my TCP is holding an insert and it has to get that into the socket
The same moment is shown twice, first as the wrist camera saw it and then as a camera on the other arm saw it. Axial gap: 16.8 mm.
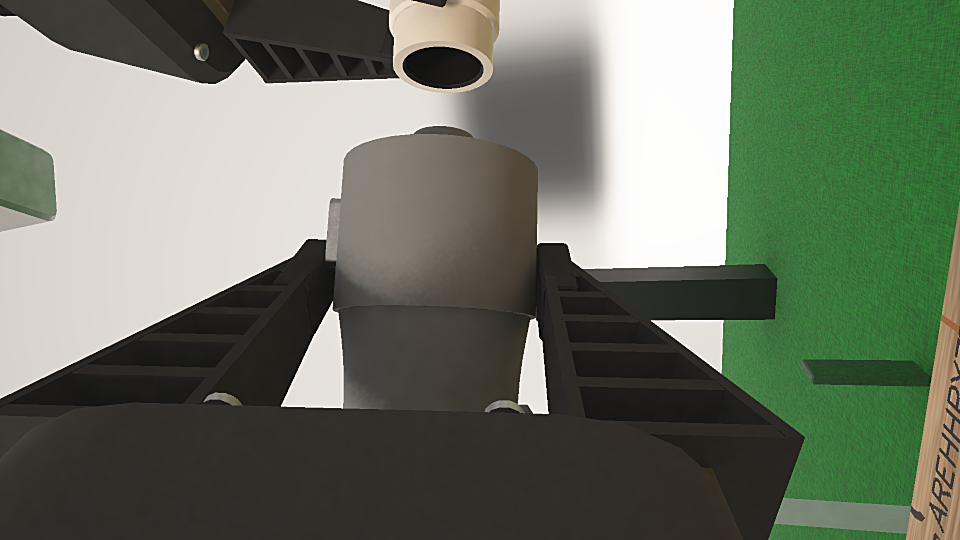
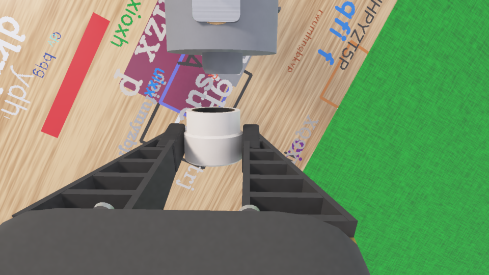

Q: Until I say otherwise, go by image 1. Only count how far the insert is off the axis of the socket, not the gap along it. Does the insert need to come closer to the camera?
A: Yes.
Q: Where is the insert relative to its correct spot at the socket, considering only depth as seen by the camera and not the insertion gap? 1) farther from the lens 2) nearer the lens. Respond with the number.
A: 1
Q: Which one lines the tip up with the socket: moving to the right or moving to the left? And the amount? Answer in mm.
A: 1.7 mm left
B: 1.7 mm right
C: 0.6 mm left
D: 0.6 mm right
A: C
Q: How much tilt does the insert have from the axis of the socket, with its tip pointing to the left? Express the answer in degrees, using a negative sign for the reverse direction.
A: -1
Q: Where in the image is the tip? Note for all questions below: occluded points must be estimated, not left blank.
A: [443, 138]
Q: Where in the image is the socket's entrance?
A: [443, 69]
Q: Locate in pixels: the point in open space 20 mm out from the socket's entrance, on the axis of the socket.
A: [440, 143]
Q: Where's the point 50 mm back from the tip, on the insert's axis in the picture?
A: [434, 332]
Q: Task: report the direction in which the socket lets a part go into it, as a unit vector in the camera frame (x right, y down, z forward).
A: [0.02, -0.99, 0.16]
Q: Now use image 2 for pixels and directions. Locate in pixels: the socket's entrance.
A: [213, 109]
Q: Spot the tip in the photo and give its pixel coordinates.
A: [222, 73]
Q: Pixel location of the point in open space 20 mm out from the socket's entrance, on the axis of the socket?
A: [212, 66]
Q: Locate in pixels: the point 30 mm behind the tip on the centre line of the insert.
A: [222, 3]
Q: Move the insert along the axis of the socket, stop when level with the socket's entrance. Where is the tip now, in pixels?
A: [222, 109]
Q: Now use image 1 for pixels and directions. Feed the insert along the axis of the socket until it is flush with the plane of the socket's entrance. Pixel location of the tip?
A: [445, 78]
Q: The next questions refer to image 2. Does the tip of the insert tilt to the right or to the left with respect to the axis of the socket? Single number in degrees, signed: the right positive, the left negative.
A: 0
